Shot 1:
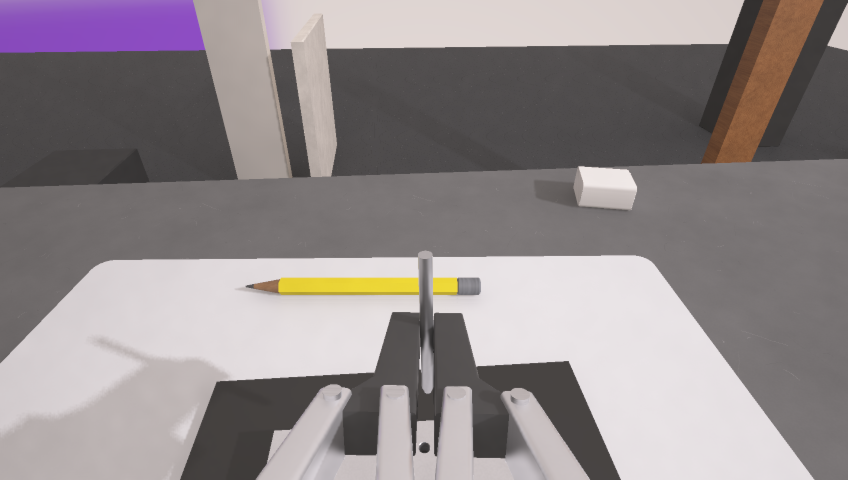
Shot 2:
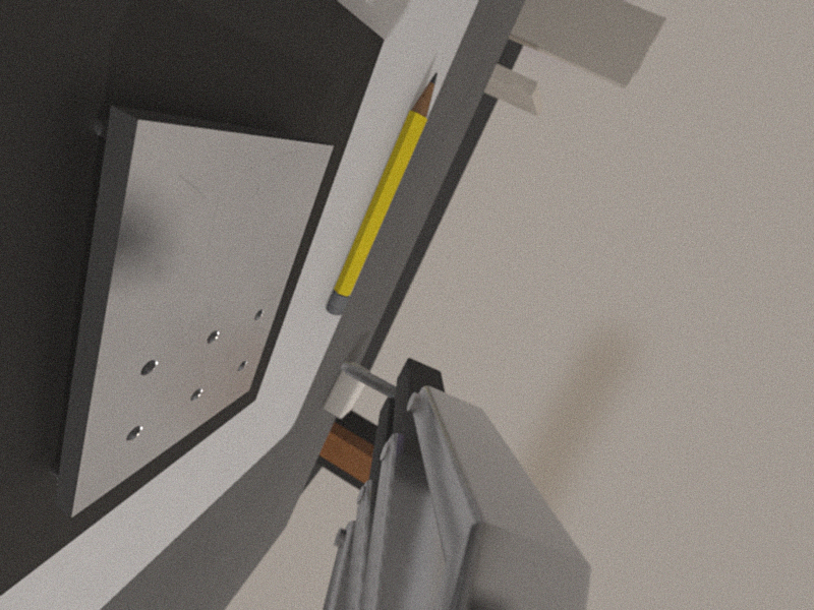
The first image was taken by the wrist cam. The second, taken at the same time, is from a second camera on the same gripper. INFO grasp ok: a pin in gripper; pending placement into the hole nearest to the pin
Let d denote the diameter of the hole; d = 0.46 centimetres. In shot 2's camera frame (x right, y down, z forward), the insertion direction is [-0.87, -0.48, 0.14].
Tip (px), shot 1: (427, 390)
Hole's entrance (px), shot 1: (424, 447)
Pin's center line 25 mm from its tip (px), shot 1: (426, 340)
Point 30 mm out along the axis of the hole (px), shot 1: (424, 401)
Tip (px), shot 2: (342, 365)
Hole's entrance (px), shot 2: (259, 314)
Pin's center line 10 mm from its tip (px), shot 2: (368, 378)
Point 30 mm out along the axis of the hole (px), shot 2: (331, 357)
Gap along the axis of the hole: 35 mm
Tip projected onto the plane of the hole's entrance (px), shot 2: (259, 316)
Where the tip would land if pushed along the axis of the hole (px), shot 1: (426, 445)
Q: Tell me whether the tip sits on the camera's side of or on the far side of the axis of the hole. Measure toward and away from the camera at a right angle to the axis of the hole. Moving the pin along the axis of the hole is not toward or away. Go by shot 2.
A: Far side
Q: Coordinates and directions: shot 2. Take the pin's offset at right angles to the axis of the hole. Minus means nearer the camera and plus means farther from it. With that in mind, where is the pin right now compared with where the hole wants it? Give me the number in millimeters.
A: +1 mm
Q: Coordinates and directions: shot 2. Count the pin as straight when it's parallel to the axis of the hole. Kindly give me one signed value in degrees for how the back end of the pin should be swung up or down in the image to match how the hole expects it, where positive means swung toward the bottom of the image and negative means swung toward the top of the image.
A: +2°
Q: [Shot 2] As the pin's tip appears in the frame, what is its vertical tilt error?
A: Tip tilted down
